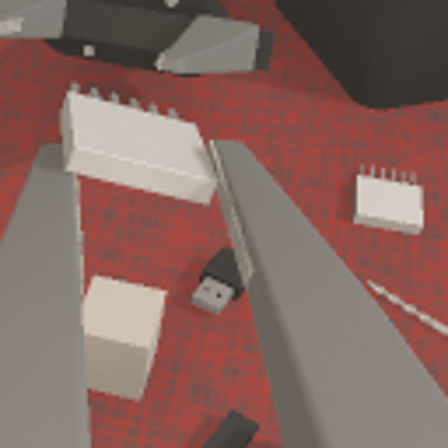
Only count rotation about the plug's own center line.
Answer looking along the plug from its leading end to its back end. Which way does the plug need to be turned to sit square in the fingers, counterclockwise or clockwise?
Clockwise
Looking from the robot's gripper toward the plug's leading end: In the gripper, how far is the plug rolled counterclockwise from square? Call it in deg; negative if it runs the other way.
-17
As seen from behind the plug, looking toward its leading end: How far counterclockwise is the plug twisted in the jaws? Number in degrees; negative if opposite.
-17
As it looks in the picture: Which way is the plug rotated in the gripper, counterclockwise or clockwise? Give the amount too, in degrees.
17° clockwise
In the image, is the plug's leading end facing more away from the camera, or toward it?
Away
